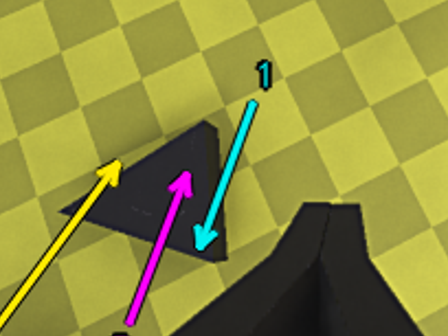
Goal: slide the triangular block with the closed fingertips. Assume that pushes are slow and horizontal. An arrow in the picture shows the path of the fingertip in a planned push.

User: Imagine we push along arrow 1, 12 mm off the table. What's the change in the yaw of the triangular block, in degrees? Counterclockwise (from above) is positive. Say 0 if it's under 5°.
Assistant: -16
